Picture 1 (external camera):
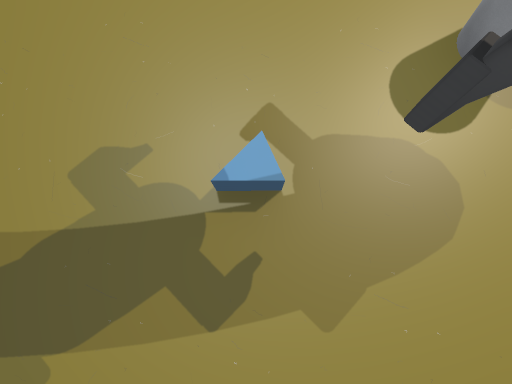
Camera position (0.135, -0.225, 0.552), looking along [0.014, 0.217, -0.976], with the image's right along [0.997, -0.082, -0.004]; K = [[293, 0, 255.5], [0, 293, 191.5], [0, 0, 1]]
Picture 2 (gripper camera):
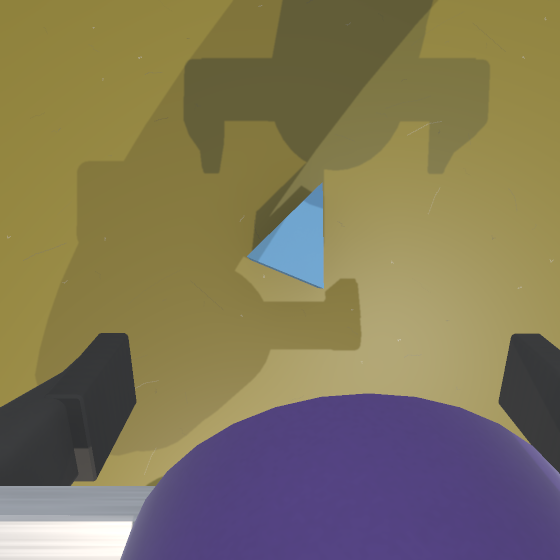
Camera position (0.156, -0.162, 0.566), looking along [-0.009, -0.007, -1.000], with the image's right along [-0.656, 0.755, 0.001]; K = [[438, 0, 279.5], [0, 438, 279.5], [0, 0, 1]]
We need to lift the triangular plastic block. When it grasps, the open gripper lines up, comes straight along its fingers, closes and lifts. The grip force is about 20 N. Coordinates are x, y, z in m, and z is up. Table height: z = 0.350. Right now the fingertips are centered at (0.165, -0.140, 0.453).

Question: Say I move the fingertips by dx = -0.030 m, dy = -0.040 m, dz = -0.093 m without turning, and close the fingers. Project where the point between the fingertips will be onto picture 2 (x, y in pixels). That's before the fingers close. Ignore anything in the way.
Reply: (277, 228)

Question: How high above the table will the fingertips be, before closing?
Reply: 0.010 m

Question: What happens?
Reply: It's held firmly, and lifts cleanly.
